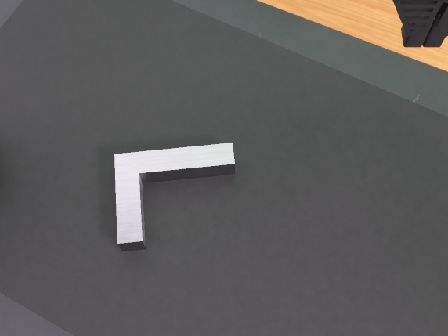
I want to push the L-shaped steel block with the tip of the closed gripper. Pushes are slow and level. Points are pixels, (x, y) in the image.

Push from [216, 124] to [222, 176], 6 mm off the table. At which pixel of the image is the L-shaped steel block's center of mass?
[158, 181]

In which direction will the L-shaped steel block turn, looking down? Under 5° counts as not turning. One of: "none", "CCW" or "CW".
CW
